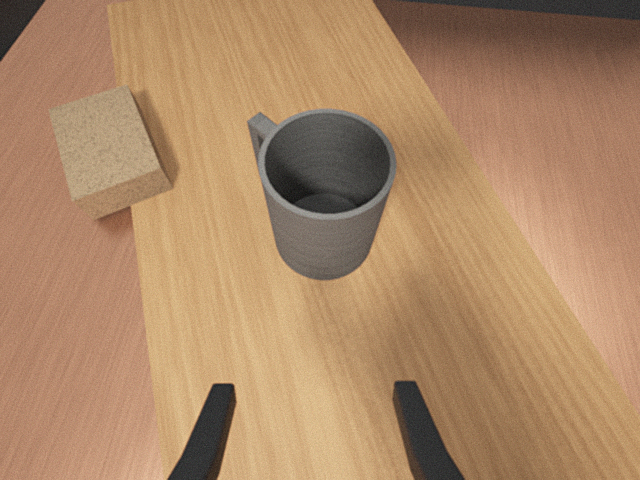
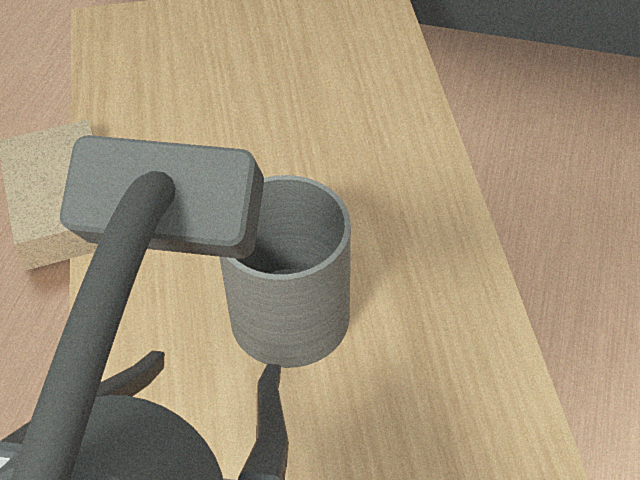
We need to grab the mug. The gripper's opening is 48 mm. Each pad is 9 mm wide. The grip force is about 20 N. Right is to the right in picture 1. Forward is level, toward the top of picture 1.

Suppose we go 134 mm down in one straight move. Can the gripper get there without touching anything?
Yes.
